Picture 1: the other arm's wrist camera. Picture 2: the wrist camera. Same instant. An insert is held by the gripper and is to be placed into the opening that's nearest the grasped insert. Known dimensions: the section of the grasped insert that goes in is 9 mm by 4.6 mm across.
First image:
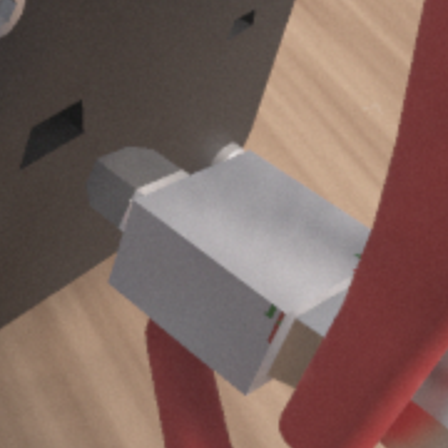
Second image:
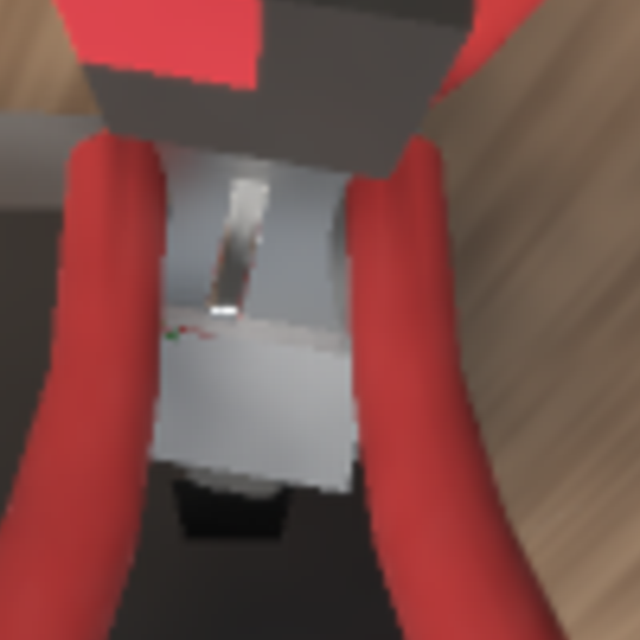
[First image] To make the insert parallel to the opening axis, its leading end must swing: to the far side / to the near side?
Near side
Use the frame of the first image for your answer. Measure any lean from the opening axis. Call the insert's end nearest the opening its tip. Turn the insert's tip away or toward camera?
toward
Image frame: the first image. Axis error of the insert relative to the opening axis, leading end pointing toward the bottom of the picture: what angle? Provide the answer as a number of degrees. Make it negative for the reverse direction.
0.6
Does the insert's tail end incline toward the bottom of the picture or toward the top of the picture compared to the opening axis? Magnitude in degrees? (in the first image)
Up, 0.6°
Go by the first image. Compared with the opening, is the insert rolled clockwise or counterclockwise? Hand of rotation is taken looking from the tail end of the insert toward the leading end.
Clockwise
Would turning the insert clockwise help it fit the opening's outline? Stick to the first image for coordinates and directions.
No.
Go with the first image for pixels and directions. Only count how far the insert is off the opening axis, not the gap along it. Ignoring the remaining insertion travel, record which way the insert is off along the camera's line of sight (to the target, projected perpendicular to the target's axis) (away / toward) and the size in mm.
Toward, 1 mm
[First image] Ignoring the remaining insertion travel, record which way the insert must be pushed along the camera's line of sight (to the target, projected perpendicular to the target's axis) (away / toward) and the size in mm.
Away, 1 mm
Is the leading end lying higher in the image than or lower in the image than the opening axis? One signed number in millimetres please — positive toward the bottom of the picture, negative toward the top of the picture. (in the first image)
-1
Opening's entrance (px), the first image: (54, 132)
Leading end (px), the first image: (109, 164)
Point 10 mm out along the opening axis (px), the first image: (117, 180)
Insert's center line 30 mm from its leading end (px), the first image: (334, 330)
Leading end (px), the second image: (236, 473)
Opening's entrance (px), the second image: (232, 511)
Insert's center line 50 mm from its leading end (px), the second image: (266, 60)
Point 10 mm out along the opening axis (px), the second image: (232, 447)
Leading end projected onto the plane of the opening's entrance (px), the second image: (236, 528)
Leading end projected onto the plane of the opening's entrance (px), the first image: (54, 123)
